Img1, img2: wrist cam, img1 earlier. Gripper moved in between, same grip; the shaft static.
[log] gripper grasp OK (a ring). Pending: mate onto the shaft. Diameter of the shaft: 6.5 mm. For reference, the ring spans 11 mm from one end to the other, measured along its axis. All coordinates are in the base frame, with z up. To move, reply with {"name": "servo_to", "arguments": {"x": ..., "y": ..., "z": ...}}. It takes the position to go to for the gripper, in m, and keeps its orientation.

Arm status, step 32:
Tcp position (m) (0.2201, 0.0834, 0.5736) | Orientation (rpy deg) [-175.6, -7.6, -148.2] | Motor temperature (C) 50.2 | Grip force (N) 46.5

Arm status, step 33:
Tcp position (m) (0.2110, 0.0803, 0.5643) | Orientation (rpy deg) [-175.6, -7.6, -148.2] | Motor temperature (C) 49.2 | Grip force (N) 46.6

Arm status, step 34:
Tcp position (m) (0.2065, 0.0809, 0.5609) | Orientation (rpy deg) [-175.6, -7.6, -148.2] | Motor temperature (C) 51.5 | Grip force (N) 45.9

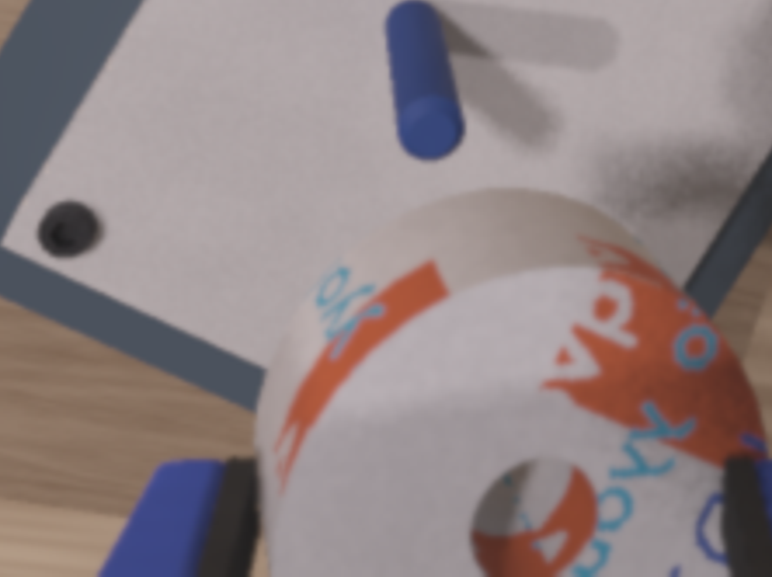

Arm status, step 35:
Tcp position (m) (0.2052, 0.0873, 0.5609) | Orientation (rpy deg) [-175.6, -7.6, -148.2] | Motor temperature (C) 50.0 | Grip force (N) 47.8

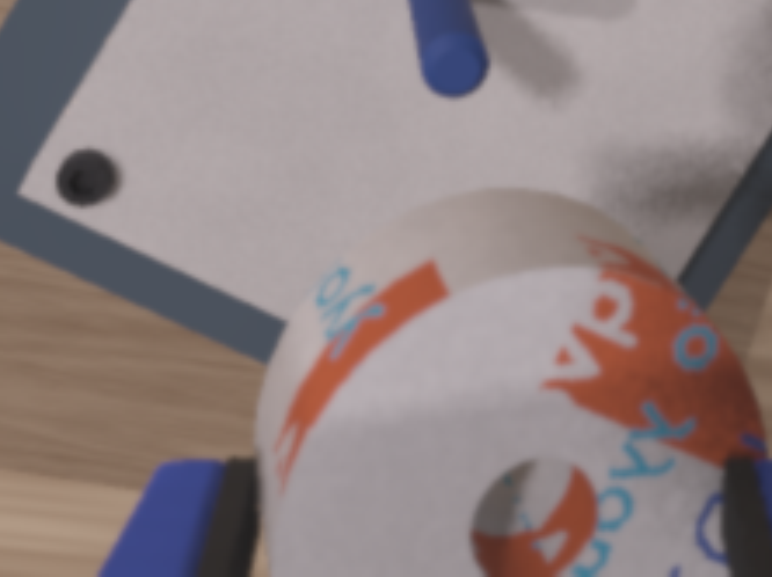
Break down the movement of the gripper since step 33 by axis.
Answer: (-0.0058, 0.0070, -0.0034)
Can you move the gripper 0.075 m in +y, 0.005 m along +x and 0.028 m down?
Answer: {"name": "servo_to", "arguments": {"x": 0.2102, "y": 0.1623, "z": 0.5329}}
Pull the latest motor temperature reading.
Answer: 50.0 C
